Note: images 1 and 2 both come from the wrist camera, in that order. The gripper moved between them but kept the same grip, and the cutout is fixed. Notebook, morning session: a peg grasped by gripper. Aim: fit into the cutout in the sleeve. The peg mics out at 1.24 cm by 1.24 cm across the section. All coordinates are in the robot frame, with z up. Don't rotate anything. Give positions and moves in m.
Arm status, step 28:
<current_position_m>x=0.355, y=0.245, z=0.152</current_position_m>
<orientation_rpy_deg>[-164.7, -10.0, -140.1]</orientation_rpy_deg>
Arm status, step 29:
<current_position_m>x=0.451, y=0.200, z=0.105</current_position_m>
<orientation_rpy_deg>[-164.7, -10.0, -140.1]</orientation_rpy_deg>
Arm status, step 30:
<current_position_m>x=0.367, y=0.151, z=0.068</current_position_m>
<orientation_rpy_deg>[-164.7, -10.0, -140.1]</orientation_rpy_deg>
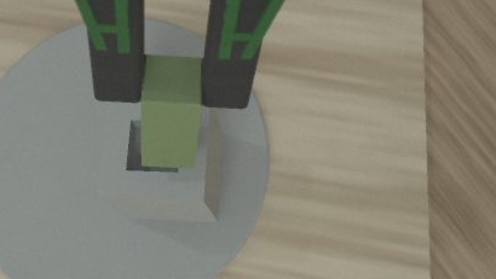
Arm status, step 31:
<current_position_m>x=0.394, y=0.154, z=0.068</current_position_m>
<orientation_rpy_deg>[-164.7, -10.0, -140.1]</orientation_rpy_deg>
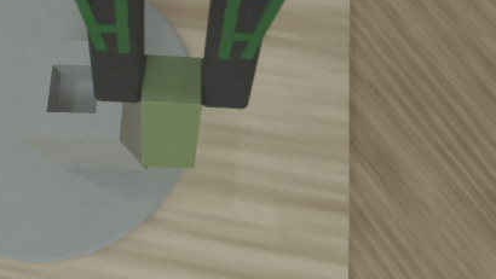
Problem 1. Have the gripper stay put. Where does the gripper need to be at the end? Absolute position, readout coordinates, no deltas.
x=0.394, y=0.154, z=0.068
